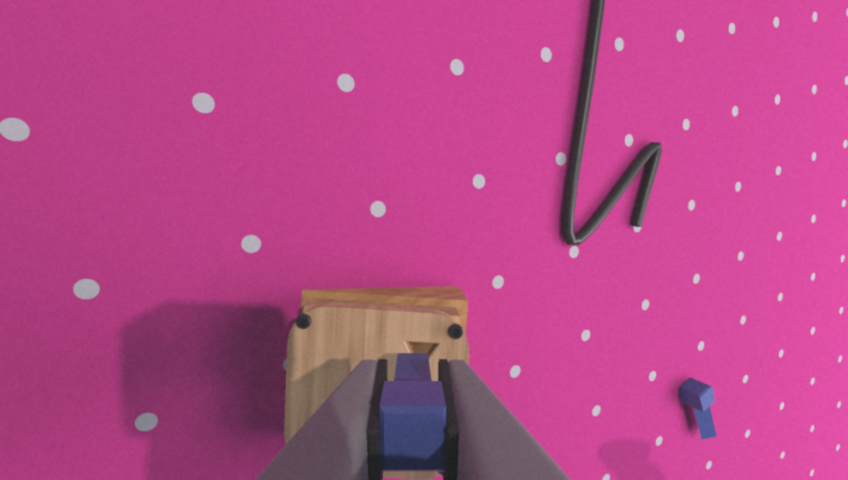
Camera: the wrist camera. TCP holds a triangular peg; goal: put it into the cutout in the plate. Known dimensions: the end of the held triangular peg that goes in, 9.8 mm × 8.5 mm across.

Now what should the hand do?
Tilt the triangular peg's back end 4° farther from the camera, pivoting on its tip. Twist it 4° clockwise, as seen from its back end. Move the triangular peg 2.8 mm right. Then slide it straight in.
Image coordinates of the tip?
[412, 361]
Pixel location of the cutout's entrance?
[420, 352]
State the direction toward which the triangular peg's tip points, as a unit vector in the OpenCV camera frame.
[0.00, -0.02, 1.00]
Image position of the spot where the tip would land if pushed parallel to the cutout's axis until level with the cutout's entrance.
[412, 351]
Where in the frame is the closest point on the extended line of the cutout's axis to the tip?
[421, 362]
